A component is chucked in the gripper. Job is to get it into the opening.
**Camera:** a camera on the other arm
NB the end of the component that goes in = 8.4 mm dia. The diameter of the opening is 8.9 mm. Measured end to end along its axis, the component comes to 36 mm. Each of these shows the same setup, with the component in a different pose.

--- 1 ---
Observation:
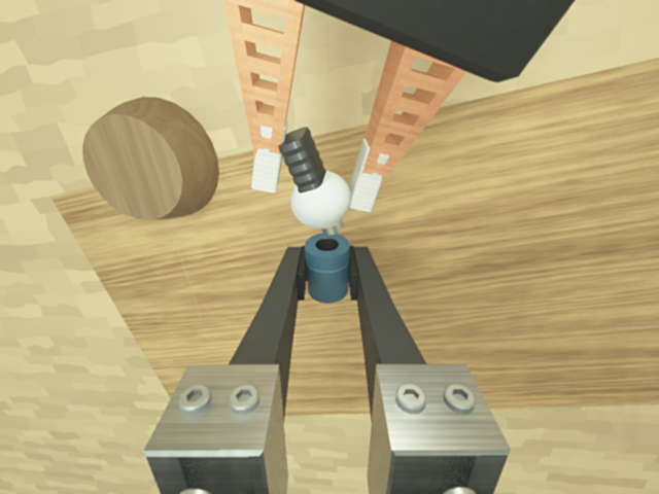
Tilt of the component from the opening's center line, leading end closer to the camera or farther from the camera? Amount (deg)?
1 deg farther

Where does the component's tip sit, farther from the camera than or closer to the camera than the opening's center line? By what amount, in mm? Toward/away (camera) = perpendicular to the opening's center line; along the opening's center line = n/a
2 mm closer

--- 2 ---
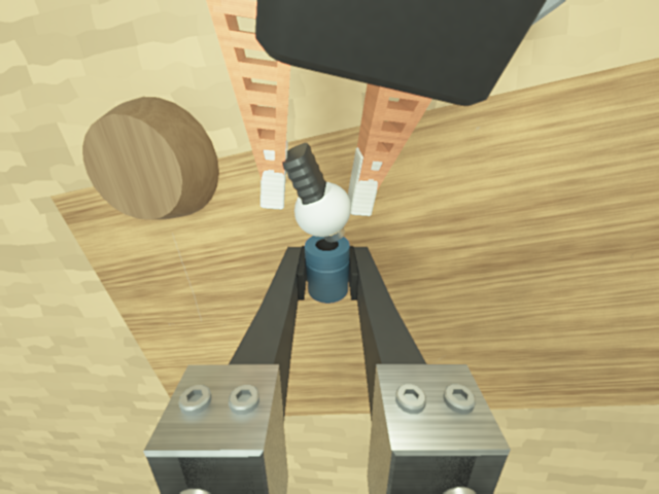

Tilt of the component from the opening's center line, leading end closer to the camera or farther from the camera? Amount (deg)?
2 deg farther

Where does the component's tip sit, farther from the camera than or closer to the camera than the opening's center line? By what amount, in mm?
3 mm farther

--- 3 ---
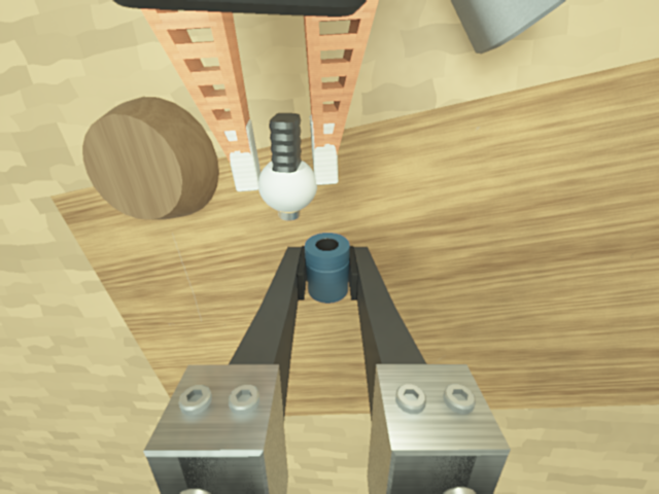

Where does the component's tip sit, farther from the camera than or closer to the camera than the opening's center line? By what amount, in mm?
7 mm farther

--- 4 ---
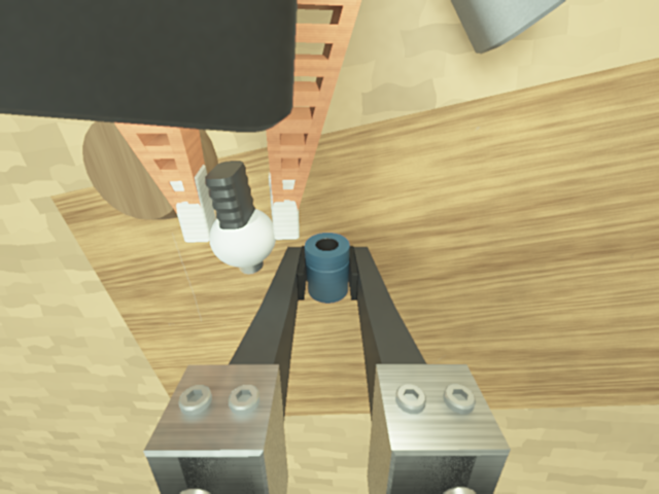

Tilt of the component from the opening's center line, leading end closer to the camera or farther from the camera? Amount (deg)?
0 deg

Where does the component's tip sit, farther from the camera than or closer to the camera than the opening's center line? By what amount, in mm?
10 mm closer
